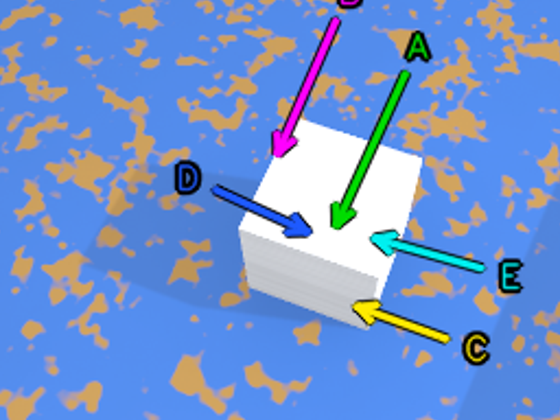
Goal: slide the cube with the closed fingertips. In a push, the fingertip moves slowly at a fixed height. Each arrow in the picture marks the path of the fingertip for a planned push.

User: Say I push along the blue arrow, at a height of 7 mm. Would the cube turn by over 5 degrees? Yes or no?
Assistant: No

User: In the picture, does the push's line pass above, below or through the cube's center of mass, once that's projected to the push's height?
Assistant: Through it

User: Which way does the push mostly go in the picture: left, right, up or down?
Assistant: right

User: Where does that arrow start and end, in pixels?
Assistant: From (215, 189) to (306, 231)
